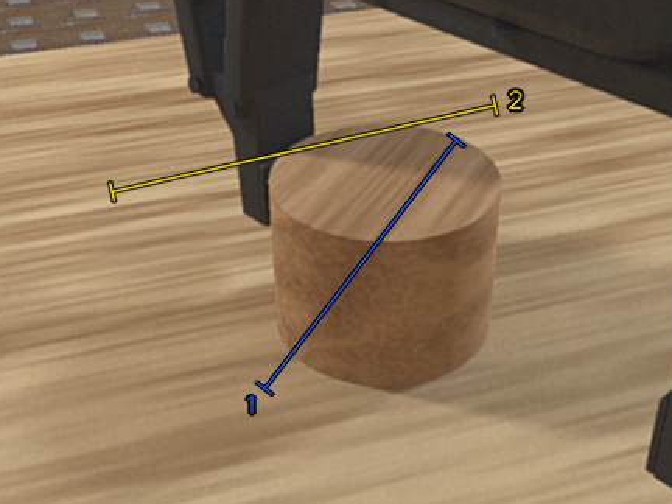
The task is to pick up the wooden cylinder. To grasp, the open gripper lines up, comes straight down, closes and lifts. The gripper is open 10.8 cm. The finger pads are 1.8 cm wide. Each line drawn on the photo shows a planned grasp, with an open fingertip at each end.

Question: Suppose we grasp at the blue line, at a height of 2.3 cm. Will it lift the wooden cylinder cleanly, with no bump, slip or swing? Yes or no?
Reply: Yes
